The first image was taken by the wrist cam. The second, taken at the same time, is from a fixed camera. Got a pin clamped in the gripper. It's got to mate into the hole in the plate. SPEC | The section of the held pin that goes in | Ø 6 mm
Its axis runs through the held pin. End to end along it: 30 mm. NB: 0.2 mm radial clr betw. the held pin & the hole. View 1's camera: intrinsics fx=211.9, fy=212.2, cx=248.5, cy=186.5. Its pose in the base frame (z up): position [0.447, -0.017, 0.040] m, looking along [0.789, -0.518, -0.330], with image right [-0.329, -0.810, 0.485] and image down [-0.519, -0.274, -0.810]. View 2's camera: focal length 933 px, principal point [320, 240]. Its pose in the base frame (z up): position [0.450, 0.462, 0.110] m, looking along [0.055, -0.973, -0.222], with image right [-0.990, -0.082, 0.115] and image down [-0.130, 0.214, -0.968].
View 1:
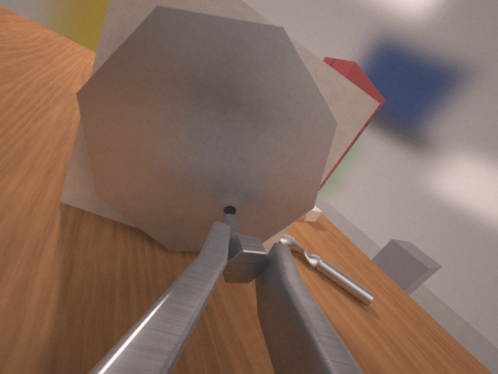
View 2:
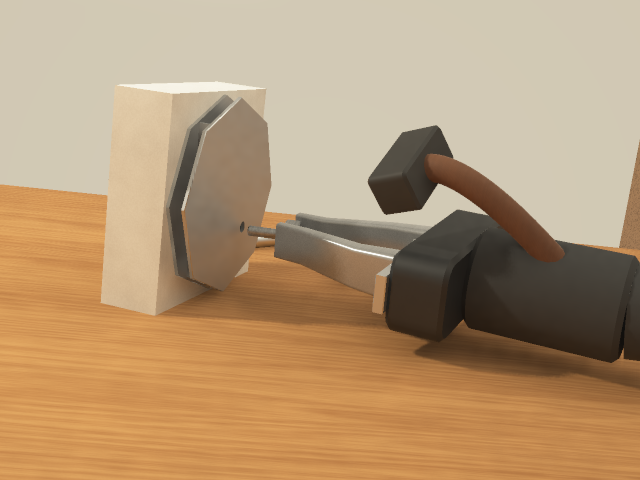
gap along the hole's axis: 0.004 m
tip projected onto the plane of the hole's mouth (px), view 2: [242, 229]
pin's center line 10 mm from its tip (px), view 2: [265, 232]
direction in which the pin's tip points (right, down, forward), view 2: [-0.98, -0.13, 0.12]

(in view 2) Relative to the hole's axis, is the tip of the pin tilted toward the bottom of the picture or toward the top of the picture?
down

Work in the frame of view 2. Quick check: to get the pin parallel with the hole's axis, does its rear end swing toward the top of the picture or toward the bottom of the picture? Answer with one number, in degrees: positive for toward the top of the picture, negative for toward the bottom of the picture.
-4

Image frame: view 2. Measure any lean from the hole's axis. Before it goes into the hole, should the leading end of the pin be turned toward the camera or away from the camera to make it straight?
away

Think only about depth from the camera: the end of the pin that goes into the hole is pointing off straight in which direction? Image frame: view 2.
Toward the camera
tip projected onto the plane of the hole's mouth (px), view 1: [228, 213]
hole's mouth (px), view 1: [229, 211]
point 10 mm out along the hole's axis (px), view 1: [230, 223]
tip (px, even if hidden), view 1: [228, 217]
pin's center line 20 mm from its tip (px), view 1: [238, 248]
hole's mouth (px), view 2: [242, 226]
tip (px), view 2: [248, 230]
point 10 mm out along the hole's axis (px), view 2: [257, 230]
